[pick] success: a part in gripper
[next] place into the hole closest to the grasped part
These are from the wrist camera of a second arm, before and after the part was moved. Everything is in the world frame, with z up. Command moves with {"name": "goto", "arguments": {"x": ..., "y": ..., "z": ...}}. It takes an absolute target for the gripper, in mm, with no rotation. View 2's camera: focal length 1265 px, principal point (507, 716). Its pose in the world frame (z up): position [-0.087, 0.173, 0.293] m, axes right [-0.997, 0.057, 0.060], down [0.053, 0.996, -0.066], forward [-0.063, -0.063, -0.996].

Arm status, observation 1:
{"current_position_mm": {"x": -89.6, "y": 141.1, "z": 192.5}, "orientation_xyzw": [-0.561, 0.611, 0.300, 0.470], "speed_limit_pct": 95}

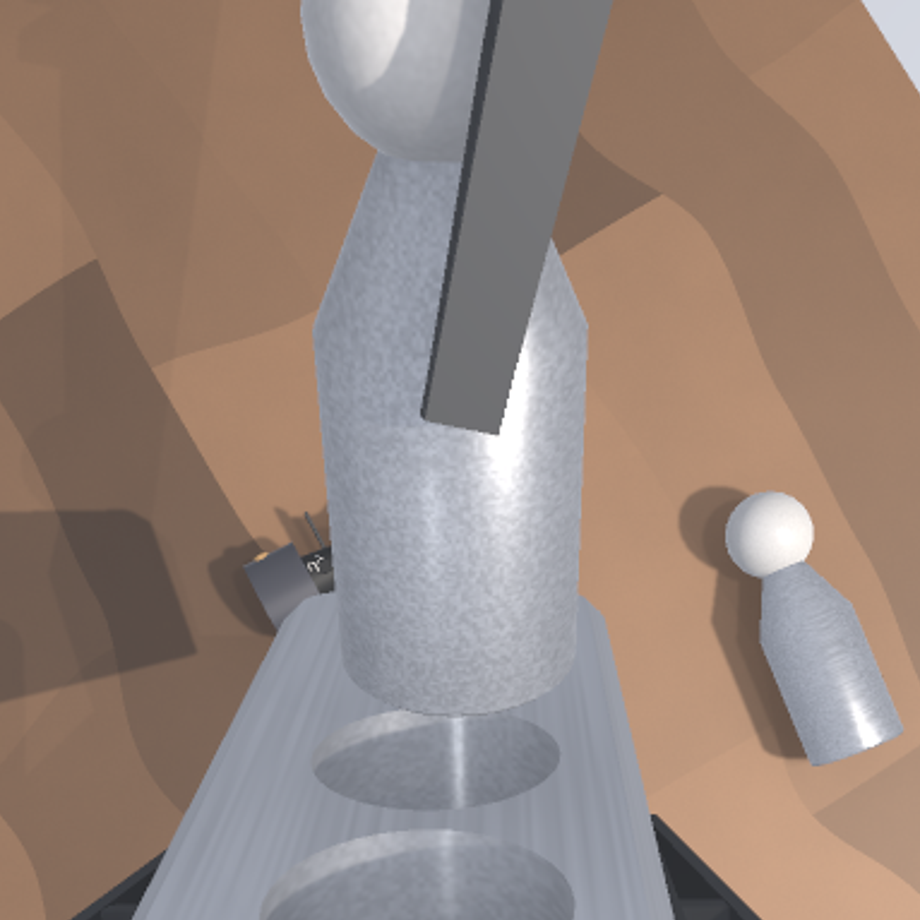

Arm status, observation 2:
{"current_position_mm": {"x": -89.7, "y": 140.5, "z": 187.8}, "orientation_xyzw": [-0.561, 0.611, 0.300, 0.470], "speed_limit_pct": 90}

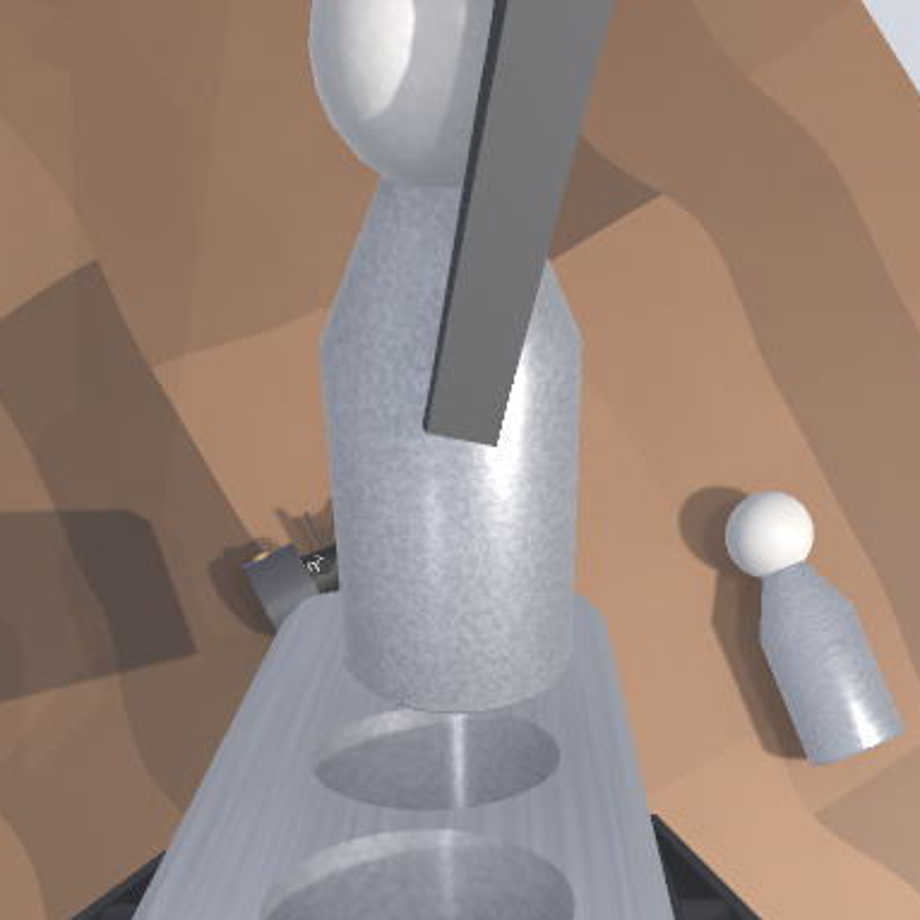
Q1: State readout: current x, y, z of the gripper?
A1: {"x": -89.7, "y": 140.5, "z": 187.8}
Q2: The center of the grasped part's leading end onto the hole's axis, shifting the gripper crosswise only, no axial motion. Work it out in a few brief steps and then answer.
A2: Now at {"x": -89.7, "y": 140.5, "z": 187.8}
Move by {"x": 2.5, "y": -0.9, "z": -1.7}
x: -89.7 + 2.5 = -87.2
y: 140.5 - 0.9 = 139.6
z: 187.8 - 1.7 = 186.1
Answer: {"name": "goto", "arguments": {"x": -87.2, "y": 139.6, "z": 186.1}}
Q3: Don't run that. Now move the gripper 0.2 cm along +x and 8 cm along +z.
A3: {"name": "goto", "arguments": {"x": -87.7, "y": 140.5, "z": 267.8}}
